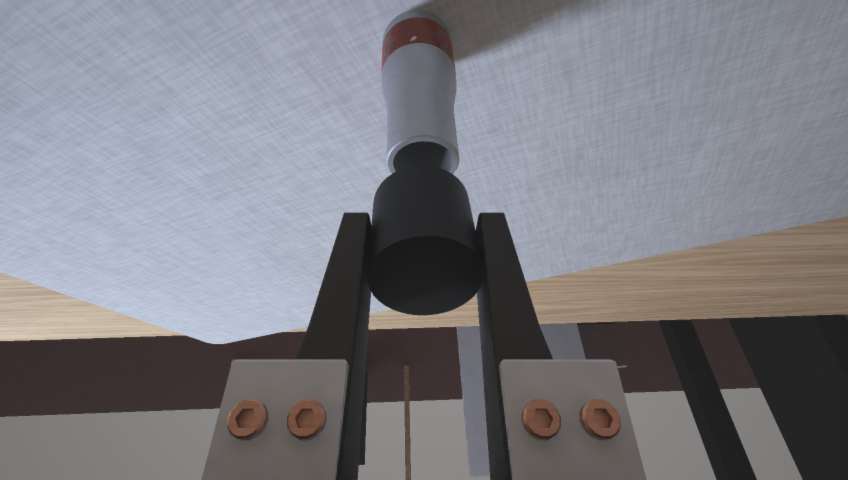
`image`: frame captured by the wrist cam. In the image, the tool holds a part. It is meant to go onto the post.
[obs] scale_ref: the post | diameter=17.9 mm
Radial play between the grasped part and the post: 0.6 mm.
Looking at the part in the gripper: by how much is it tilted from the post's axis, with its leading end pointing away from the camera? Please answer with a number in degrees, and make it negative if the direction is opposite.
16

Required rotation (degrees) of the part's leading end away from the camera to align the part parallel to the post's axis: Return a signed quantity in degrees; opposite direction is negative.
-16

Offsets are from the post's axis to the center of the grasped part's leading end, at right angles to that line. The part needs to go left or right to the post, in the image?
Right

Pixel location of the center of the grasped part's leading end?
x=421, y=205

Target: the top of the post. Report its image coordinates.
x=423, y=163

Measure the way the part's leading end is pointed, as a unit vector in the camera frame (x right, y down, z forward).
[-0.04, -0.67, 0.74]

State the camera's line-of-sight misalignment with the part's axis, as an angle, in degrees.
37°

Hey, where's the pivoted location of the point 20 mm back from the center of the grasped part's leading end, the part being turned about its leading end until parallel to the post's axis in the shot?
x=424, y=285

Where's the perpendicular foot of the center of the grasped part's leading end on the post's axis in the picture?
x=425, y=205

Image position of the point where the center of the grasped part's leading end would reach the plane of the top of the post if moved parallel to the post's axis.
x=419, y=163

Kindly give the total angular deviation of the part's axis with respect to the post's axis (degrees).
16°
